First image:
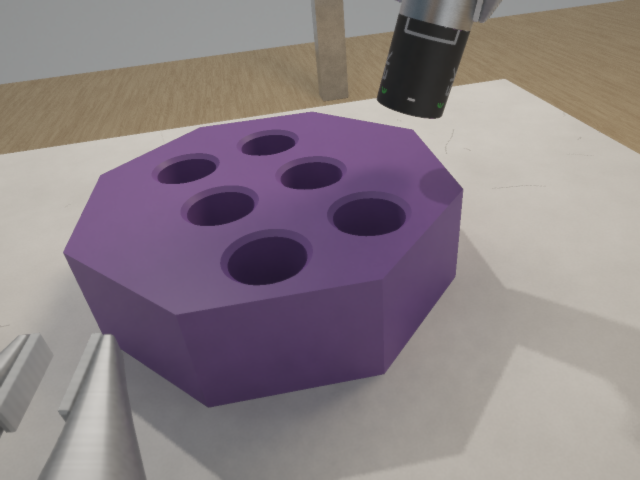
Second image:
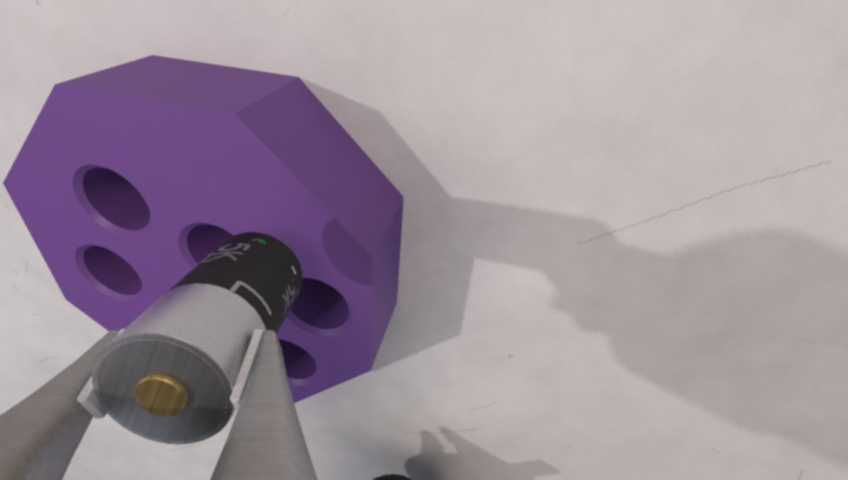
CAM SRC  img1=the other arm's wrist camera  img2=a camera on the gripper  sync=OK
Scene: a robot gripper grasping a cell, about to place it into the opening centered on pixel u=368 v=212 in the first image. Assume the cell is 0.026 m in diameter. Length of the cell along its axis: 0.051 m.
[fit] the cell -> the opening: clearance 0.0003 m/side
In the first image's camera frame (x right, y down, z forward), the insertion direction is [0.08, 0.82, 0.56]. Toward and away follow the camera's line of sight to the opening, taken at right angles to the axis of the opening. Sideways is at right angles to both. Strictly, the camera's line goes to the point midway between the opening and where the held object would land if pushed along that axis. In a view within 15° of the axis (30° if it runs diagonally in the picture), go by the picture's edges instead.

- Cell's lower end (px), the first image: (408, 107)
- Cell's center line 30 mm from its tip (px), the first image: (433, 25)
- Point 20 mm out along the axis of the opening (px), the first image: (367, 161)
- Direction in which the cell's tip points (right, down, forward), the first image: [-0.21, 0.85, 0.48]
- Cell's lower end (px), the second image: (258, 273)
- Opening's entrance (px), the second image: (314, 308)
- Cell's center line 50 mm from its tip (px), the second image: (163, 393)
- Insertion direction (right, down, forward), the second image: [0.21, -0.56, 0.81]
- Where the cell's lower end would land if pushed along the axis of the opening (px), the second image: (297, 226)
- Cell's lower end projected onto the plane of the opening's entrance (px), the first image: (407, 167)

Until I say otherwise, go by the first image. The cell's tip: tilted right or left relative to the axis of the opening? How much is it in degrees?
Left, 16.0°

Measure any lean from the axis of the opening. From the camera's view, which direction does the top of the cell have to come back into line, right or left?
Left

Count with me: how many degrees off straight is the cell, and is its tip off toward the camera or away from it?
6.8 degrees, toward the camera.

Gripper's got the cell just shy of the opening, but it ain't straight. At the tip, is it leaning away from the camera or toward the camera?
Toward

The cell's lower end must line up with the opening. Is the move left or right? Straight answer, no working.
Left

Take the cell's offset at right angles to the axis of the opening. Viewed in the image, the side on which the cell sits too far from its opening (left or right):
Right

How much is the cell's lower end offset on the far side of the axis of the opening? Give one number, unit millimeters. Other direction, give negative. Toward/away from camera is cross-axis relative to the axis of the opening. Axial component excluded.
34

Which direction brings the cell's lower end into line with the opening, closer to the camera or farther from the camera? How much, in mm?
Closer, 34 mm
